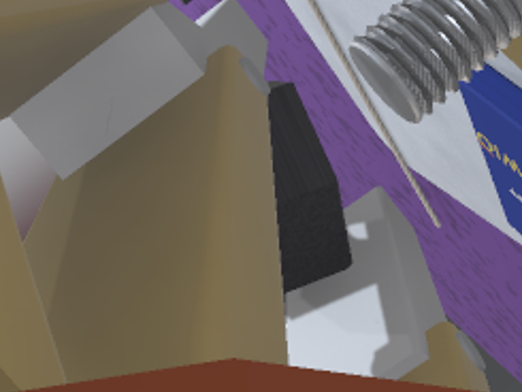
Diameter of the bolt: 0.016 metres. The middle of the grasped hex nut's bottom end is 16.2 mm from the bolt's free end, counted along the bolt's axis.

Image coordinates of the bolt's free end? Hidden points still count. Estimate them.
(381, 84)
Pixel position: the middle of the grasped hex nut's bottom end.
(310, 168)
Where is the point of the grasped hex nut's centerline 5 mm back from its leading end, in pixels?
(276, 180)
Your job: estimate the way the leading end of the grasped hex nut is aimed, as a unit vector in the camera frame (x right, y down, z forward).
[0.93, -0.31, 0.20]
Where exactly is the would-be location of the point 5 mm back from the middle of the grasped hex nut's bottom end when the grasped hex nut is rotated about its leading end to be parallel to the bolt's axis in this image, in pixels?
(282, 191)
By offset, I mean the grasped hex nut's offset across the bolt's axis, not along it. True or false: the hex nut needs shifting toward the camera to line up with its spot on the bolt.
False
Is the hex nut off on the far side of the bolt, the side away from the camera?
No
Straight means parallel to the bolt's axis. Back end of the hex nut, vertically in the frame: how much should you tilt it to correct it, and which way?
20°, down
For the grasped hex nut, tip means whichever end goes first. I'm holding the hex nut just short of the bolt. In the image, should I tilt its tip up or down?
Up
